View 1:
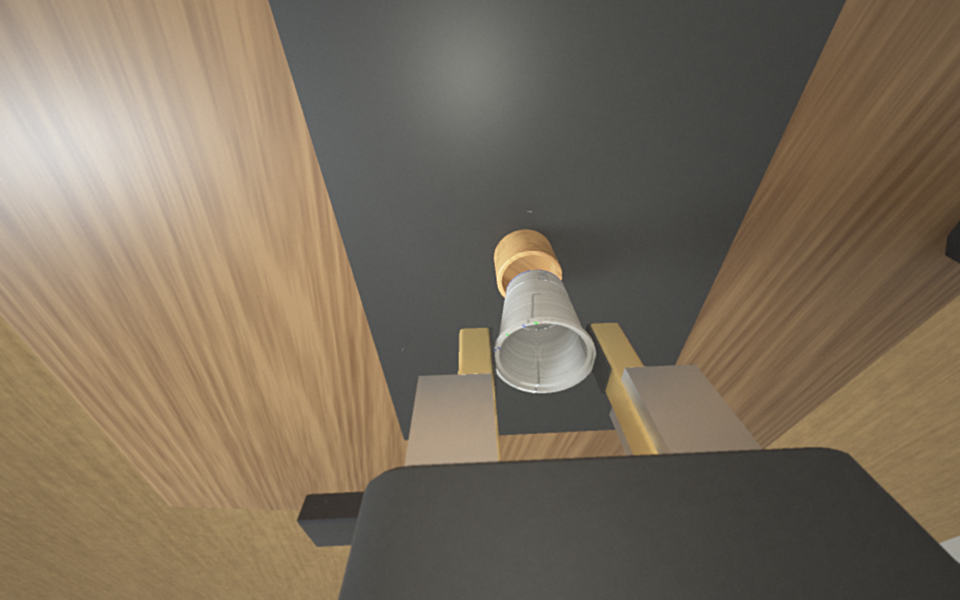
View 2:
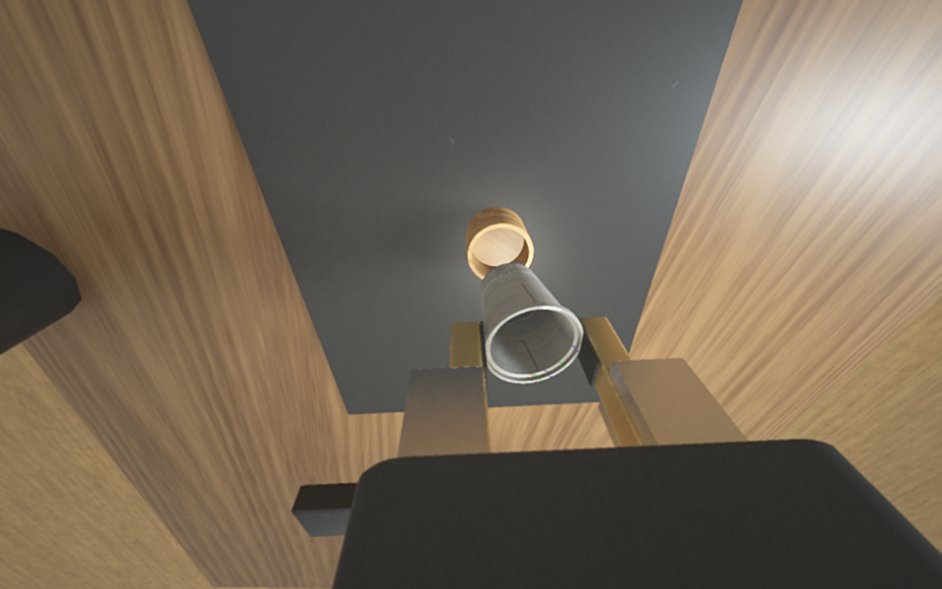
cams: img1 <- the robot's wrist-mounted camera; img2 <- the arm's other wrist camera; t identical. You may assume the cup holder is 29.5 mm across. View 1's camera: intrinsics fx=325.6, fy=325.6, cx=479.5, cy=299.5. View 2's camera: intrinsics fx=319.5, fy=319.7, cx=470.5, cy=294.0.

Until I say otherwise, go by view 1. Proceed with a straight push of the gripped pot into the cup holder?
No. Swing the gripped pot's rear end 5° right, pivoting on its tip. Move the gripped pot 6 mm to the far side. Then guide it straight in.

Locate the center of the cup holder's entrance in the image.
[529, 280]

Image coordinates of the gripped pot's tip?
[535, 294]

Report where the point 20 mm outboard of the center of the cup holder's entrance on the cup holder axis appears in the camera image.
[536, 303]

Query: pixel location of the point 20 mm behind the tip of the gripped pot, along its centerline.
[538, 323]

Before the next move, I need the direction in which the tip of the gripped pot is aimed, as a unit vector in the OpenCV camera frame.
[0.07, -0.59, 0.80]

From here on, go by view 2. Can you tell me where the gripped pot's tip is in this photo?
[508, 288]

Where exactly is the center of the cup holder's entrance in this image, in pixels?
[500, 255]

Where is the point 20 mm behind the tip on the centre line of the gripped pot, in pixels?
[519, 314]

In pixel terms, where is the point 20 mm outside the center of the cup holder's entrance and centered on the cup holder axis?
[505, 274]

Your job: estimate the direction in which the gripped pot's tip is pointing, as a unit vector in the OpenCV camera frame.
[-0.13, -0.54, 0.83]

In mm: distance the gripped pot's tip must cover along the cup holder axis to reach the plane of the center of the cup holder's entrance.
22 mm

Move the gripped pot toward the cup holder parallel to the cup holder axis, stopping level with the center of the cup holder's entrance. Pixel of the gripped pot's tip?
[502, 266]

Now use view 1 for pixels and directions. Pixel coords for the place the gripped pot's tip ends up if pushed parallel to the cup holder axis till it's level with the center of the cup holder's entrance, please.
[527, 269]
